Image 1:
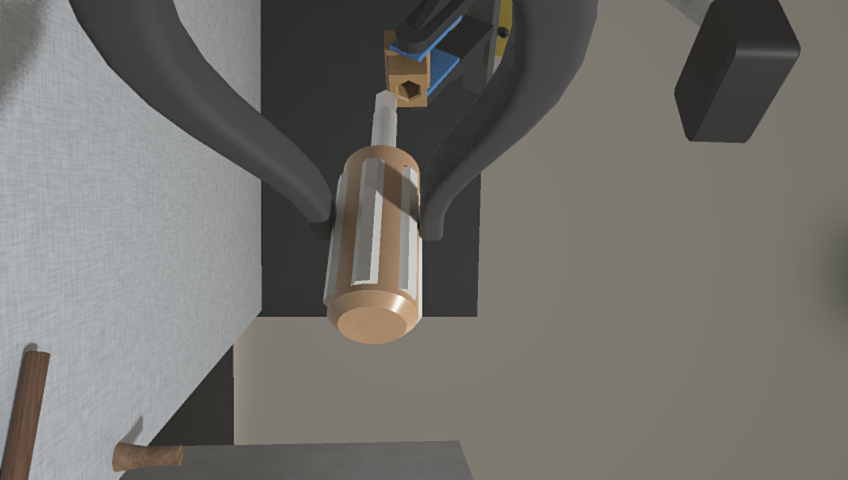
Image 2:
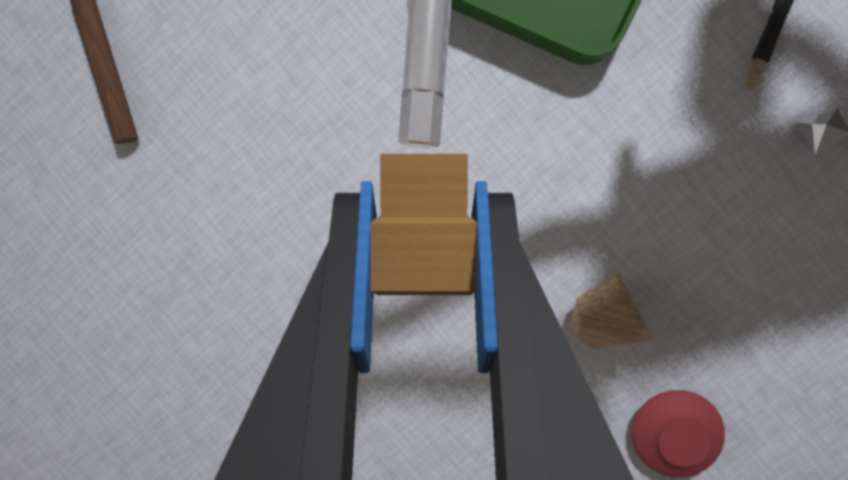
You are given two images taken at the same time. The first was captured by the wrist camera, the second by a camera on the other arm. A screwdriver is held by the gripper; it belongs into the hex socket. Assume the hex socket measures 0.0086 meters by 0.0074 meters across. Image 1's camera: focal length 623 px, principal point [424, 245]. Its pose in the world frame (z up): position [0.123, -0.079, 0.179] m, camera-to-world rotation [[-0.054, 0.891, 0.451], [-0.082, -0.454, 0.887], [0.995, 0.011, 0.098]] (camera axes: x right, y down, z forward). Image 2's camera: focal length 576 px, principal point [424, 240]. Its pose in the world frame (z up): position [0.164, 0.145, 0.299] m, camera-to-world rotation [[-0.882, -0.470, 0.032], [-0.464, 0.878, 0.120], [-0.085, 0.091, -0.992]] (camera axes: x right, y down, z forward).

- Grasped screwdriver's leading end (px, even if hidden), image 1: [386, 98]
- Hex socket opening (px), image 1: [408, 91]
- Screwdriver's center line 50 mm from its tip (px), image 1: [380, 199]
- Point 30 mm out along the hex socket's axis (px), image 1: [411, 152]
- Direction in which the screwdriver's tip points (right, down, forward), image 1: [0.00, -0.77, 0.64]
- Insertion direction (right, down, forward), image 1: [-0.04, -0.82, 0.58]
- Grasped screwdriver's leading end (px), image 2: [418, 145]
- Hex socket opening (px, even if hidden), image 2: [423, 155]
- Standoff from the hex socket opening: 2.4 mm
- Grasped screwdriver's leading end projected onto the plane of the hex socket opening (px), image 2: [418, 158]
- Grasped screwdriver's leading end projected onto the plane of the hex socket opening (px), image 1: [386, 93]

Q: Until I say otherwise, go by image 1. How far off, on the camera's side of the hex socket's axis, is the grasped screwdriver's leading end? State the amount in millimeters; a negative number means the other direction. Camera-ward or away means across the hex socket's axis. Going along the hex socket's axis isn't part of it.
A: -1.1

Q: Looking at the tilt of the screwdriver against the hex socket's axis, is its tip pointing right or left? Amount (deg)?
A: Right, 2 degrees

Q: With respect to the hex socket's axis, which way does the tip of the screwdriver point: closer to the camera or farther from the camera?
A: Farther

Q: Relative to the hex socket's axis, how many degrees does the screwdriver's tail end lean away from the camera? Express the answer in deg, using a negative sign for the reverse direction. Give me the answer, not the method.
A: -4

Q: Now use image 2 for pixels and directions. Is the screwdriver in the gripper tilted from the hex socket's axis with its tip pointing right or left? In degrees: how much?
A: Left, 5 degrees

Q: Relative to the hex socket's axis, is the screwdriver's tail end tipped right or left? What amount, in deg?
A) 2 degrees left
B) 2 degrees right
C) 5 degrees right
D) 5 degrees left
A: C
